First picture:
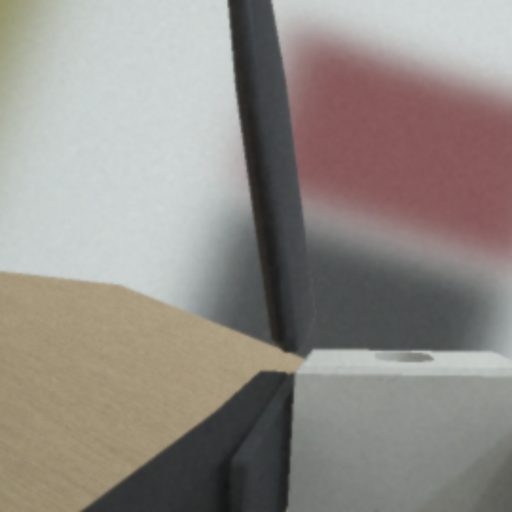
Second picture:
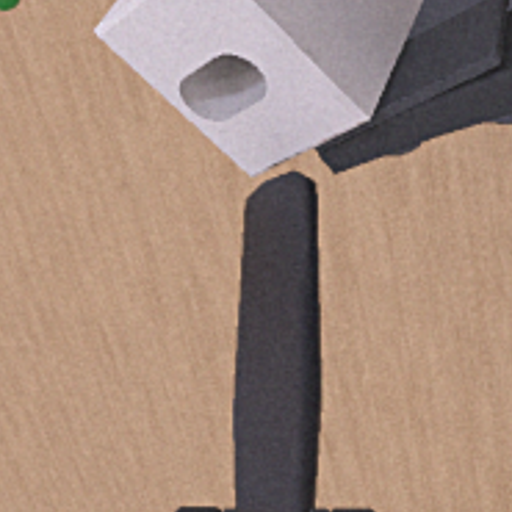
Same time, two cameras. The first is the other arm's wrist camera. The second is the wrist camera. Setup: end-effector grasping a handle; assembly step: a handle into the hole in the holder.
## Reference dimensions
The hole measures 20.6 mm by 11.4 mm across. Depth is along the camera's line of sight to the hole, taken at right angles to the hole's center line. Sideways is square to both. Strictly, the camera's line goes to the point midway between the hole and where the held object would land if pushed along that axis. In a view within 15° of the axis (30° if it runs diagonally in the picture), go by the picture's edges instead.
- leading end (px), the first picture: [296, 343]
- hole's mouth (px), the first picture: [403, 356]
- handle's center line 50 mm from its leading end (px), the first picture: [263, 100]
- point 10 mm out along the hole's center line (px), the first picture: [404, 305]
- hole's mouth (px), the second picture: [222, 89]
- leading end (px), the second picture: [281, 182]
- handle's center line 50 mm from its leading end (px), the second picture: [277, 390]
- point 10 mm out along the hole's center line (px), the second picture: [200, 126]
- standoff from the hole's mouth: 2 mm
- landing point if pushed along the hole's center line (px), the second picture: [284, 175]
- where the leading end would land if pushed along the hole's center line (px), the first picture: [295, 352]
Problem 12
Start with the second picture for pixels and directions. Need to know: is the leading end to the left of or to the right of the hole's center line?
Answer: right
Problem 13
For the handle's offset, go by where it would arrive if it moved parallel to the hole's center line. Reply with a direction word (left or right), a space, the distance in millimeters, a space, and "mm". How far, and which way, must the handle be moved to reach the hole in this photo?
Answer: left 18 mm
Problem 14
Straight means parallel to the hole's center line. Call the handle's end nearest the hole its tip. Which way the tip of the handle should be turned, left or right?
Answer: It should be turned to the right.
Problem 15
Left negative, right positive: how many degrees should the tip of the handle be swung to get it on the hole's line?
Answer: 15°
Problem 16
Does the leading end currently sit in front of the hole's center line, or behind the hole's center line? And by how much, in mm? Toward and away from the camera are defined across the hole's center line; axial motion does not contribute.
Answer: behind, 14 mm
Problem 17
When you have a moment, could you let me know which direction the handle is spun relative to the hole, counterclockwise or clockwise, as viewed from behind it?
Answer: Clockwise
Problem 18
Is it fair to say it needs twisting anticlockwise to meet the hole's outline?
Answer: Yes
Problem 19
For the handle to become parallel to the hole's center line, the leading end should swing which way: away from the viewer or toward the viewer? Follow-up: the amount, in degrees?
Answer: toward, 15°
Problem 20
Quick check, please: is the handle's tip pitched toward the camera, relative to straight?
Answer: No
